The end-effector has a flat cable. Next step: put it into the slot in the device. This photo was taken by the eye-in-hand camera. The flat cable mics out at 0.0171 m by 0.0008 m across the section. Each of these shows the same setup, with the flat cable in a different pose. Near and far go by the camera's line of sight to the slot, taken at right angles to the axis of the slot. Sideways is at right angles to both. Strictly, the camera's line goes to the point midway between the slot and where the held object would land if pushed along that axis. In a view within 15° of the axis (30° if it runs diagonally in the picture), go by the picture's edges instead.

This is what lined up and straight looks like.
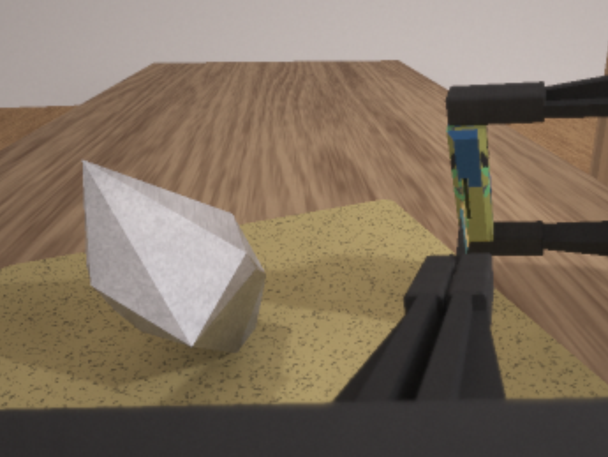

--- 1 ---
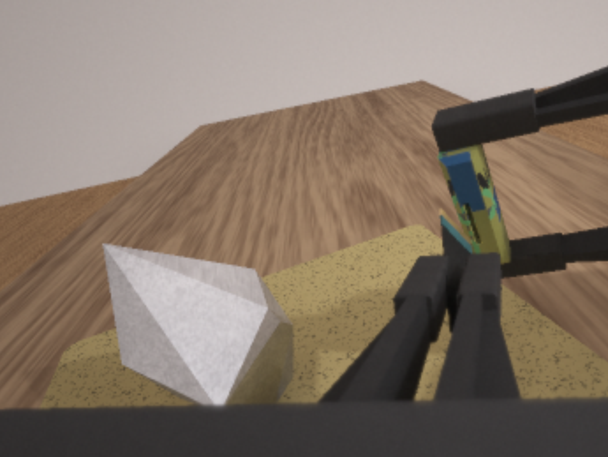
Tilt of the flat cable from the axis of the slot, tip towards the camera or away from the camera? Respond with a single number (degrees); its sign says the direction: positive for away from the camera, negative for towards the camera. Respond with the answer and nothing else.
3
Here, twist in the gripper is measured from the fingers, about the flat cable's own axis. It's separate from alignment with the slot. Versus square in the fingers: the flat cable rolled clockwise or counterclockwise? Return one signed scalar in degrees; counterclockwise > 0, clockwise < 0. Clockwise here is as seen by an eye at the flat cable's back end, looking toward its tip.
32
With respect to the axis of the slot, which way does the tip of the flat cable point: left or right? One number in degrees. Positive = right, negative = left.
-8
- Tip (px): [455, 225]

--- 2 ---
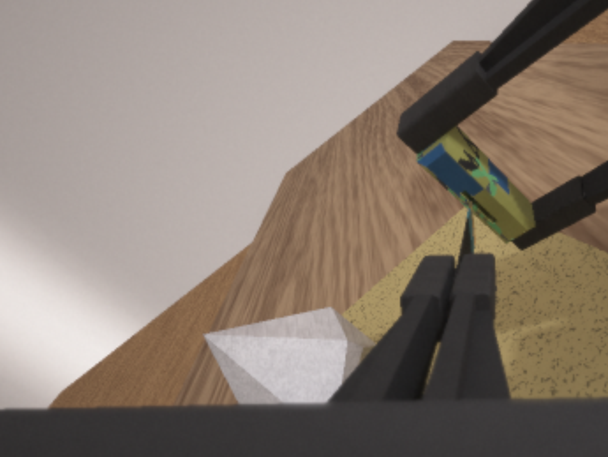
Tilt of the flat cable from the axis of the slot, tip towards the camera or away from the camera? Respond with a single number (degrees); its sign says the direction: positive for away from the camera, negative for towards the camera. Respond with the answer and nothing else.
6
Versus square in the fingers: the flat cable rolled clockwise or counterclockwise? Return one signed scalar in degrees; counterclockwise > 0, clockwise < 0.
0
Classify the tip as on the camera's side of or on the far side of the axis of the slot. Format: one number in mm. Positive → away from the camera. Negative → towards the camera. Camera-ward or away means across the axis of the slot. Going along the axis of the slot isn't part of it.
5
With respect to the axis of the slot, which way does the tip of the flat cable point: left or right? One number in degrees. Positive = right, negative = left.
7
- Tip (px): [472, 221]

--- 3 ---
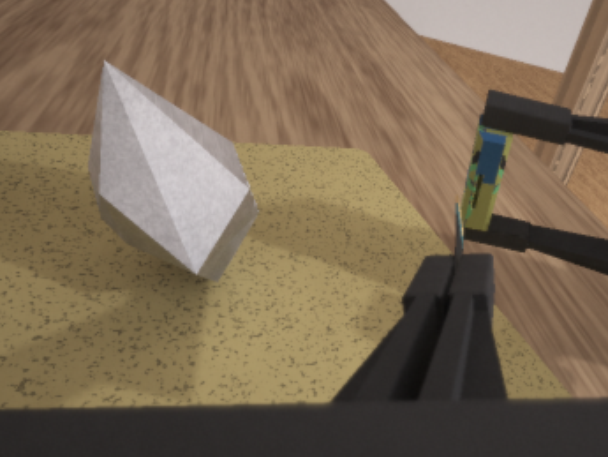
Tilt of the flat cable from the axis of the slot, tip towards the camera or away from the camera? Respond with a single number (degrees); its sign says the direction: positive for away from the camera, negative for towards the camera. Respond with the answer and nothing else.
-2
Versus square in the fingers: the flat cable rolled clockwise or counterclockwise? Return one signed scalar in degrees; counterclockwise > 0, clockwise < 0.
0
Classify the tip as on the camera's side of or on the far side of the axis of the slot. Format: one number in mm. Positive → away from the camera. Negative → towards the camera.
-14
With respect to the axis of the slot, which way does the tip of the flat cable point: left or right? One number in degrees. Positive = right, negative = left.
-4
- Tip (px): [459, 214]

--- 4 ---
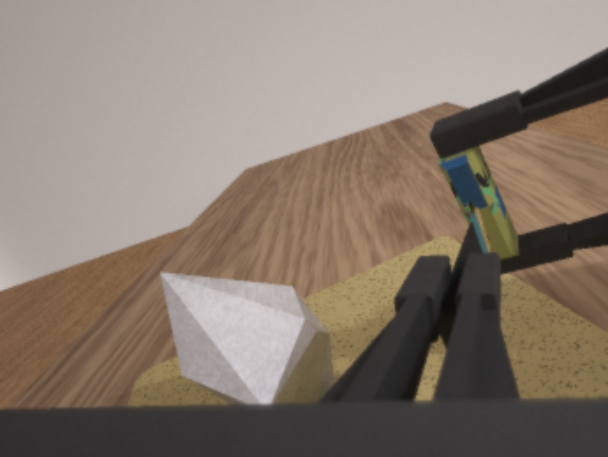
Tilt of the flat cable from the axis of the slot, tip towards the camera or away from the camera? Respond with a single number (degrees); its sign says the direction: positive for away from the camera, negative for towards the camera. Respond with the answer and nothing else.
2
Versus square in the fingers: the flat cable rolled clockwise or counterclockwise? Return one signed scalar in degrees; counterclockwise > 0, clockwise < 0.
12
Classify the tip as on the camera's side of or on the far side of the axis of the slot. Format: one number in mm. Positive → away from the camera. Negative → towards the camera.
-6
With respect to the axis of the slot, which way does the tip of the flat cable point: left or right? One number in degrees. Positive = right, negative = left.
8
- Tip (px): [483, 227]

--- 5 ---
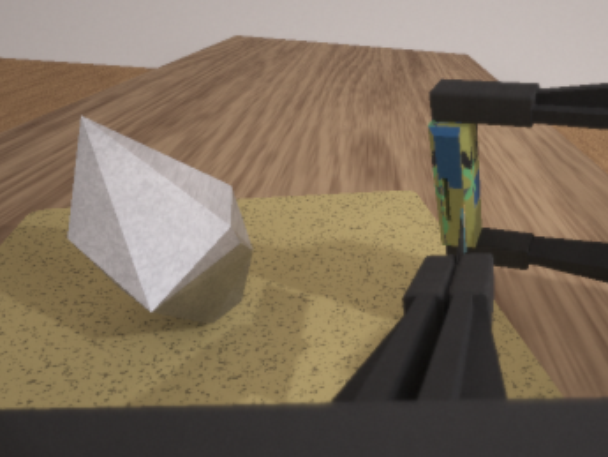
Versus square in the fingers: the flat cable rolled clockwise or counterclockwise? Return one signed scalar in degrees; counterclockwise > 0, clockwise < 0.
-3
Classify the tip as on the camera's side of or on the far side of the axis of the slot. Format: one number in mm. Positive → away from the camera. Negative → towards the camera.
2
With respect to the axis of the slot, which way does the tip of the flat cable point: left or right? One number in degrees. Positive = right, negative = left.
-9
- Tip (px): [464, 222]

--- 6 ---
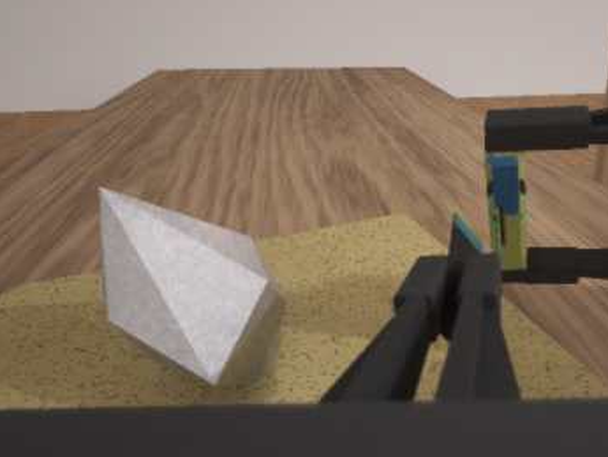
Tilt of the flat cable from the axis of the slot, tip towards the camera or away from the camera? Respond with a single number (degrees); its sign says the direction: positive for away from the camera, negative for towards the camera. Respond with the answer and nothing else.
1
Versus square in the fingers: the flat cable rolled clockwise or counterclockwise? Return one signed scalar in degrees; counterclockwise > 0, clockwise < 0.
30
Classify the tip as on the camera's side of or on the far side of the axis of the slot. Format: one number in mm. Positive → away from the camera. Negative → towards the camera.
-2
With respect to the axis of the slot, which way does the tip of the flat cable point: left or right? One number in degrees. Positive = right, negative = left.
0
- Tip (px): [469, 223]

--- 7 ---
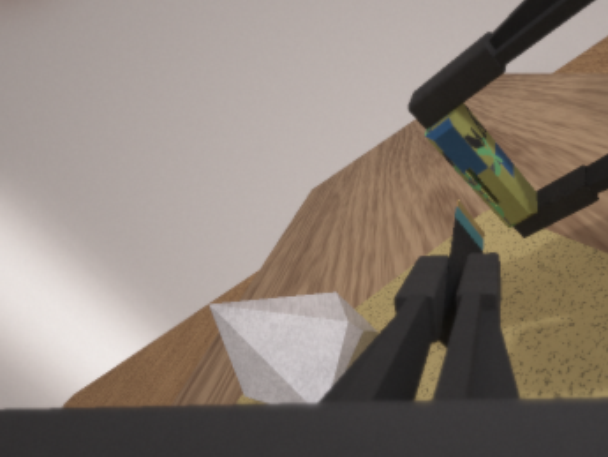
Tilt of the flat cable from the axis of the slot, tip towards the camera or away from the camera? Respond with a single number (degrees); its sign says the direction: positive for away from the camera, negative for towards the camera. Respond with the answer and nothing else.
-2
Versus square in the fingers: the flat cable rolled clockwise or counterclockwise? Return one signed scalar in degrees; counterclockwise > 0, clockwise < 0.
27
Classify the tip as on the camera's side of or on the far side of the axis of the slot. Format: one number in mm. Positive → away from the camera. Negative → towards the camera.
7
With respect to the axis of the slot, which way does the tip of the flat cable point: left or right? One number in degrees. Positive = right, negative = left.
1
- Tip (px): [471, 217]
